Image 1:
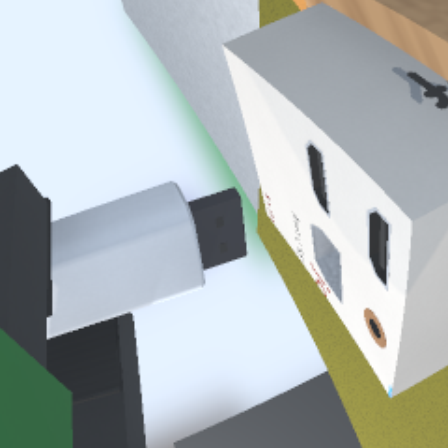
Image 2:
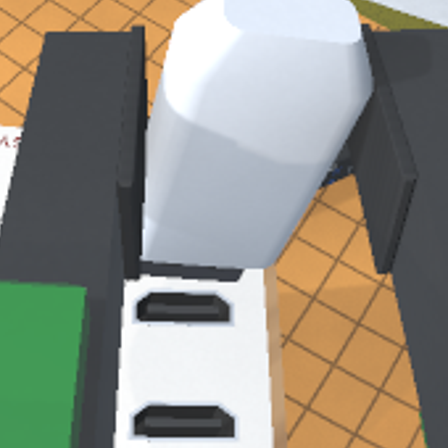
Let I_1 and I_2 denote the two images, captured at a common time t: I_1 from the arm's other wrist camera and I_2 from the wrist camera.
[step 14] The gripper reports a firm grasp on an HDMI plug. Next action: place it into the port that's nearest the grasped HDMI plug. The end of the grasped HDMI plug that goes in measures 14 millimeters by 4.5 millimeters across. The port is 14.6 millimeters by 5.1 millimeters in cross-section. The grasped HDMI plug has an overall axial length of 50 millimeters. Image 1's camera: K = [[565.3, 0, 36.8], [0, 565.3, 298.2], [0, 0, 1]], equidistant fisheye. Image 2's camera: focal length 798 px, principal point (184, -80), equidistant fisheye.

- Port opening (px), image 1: (318, 177)
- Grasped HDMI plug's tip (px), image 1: (240, 219)
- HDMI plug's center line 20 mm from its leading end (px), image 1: (130, 255)
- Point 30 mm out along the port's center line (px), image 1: (166, 250)
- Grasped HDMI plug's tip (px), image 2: (186, 265)
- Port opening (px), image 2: (183, 307)
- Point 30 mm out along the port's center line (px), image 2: (203, 219)
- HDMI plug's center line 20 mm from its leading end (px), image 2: (220, 188)
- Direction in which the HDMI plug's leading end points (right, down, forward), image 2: [-0.20, 0.78, 0.59]
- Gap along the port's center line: 16.1 mm
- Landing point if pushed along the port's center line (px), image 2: (177, 307)
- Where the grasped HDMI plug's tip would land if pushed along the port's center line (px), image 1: (318, 180)
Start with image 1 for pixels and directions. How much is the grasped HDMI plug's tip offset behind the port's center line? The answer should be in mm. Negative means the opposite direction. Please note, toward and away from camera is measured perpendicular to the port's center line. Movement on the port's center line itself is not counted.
+0.6
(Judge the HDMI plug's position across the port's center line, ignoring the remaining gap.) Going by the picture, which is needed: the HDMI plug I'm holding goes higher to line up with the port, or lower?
higher
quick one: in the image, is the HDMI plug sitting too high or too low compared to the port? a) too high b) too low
b
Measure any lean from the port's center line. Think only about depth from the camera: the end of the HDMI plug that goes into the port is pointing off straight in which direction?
Away from the camera
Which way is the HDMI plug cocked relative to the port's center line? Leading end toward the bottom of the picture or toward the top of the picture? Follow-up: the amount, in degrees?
7° down
